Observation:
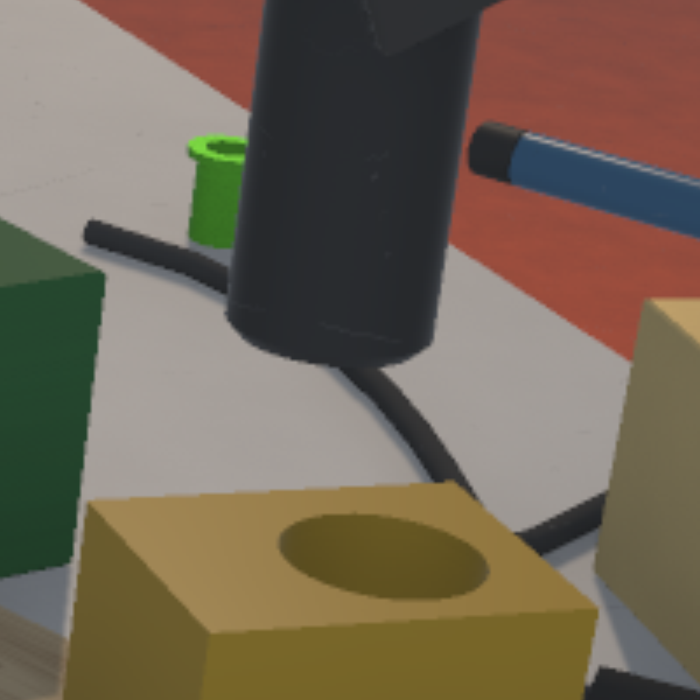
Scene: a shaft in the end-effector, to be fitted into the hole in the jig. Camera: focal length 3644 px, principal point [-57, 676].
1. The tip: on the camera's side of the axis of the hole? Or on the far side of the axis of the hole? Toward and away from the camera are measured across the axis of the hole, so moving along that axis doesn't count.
camera's side

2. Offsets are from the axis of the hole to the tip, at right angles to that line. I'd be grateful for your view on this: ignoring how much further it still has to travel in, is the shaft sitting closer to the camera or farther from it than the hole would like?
closer

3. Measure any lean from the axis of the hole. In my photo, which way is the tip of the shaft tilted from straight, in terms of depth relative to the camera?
Toward the camera

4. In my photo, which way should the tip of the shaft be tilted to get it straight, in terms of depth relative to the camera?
Away from the camera

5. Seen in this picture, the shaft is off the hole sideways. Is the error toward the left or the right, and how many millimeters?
Toward the left, 13.0 mm
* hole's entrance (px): [383, 556]
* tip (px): [327, 338]
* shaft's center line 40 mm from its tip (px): [364, 65]
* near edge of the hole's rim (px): [378, 597]
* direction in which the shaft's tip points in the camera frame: [-0.09, 0.91, 0.40]
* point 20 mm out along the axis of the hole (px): [403, 433]
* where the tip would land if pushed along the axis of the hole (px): [291, 576]
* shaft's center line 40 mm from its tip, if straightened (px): [367, 68]
